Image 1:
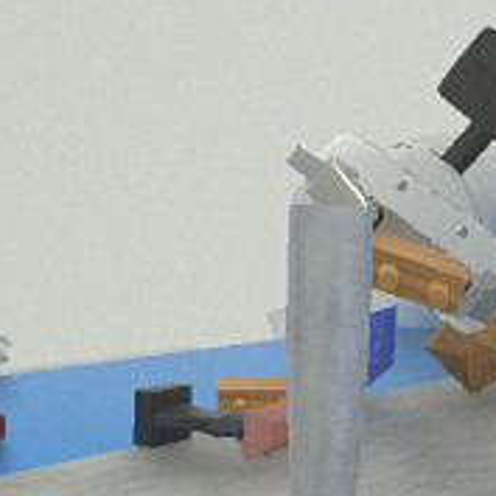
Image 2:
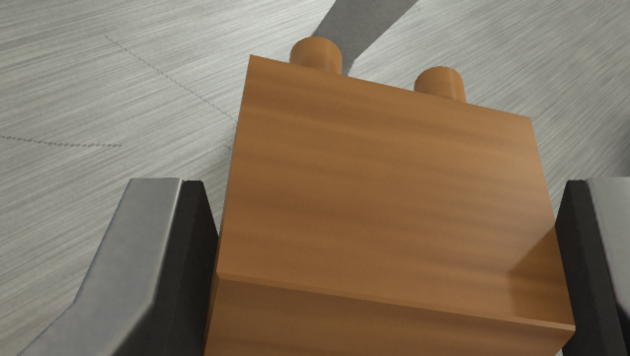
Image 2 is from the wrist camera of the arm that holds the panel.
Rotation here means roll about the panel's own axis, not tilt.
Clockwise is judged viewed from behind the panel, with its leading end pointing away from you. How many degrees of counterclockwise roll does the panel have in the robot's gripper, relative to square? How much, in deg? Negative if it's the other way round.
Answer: -17
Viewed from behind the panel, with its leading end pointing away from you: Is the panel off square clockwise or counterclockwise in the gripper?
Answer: Clockwise
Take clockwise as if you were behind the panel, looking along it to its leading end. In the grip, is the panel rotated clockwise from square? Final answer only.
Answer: Yes
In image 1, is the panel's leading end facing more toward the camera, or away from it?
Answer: Toward
